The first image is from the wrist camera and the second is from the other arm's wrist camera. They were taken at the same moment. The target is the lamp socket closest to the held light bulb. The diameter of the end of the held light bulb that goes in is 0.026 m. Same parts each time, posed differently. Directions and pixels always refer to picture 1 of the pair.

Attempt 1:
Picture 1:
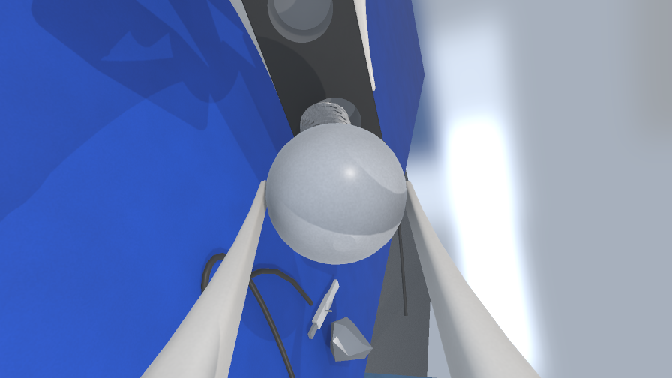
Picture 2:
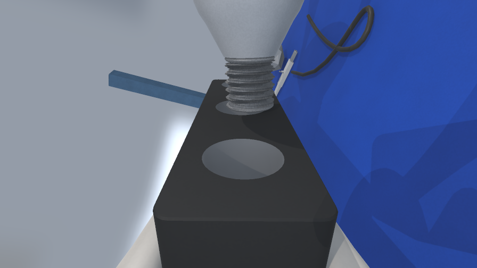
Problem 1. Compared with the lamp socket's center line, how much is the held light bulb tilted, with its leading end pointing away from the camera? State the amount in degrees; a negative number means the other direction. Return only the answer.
-1
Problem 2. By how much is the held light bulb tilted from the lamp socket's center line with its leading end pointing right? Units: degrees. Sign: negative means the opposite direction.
-3

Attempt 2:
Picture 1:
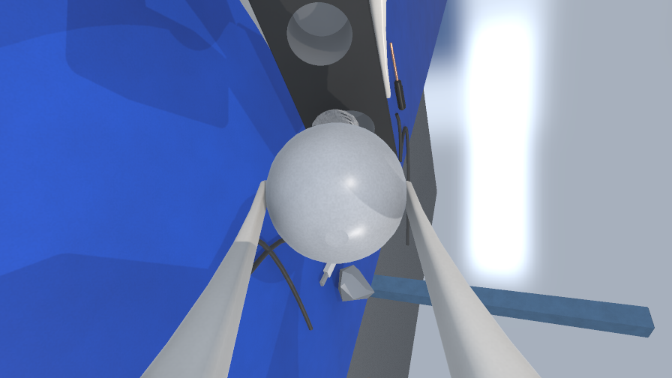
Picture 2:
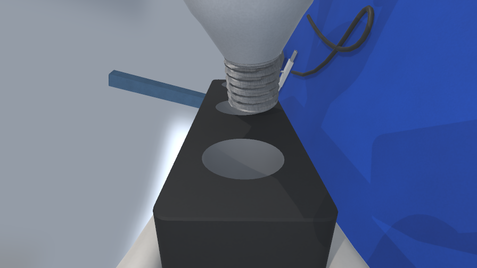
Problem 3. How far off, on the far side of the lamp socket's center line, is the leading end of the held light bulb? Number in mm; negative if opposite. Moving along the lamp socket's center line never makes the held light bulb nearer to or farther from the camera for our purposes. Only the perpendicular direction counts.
-5
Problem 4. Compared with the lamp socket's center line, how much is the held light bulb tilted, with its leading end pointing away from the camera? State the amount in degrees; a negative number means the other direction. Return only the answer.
19
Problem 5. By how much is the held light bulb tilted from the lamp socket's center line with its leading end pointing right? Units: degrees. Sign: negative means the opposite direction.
-1

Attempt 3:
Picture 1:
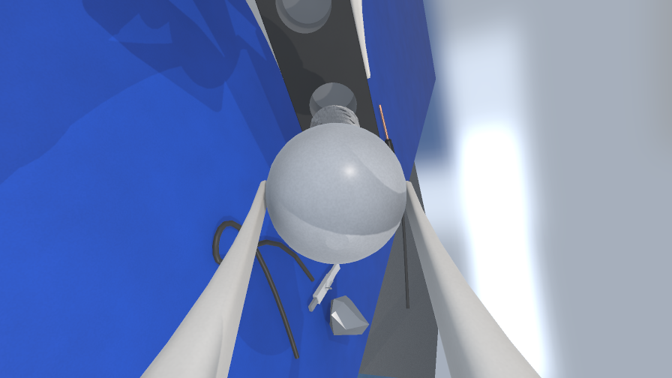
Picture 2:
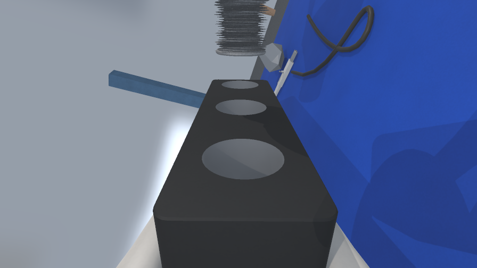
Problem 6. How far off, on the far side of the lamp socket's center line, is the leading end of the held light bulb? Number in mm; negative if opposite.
0
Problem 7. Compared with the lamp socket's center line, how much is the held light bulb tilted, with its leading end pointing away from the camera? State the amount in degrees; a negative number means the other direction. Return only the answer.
0
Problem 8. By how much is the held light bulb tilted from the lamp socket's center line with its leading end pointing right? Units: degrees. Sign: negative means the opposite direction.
0

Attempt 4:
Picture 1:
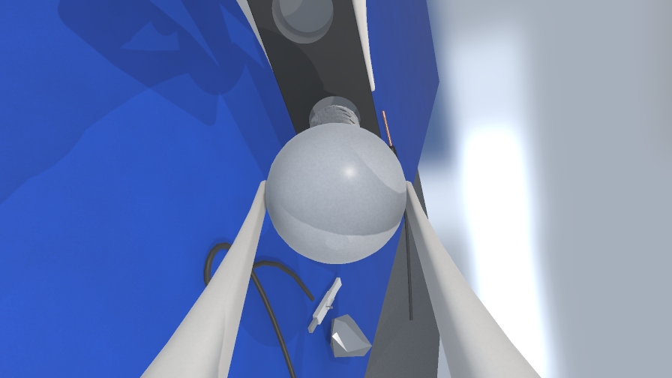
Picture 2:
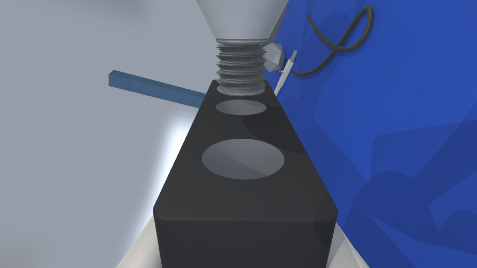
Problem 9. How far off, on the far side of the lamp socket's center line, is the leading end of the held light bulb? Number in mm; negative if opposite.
0
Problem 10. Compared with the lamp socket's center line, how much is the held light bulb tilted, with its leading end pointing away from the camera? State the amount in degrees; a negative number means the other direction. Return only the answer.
0
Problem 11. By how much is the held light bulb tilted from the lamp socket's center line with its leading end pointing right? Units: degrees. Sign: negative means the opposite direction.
0
